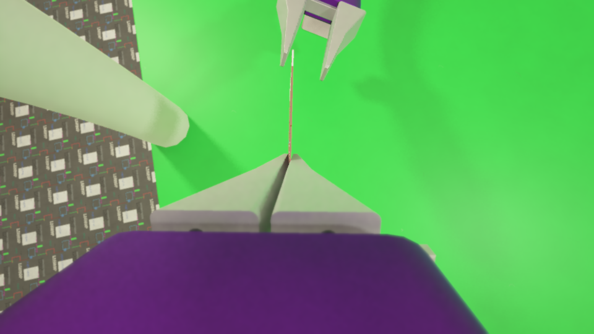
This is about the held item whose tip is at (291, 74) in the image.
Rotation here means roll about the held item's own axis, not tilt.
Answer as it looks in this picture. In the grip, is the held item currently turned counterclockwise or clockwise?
Clockwise
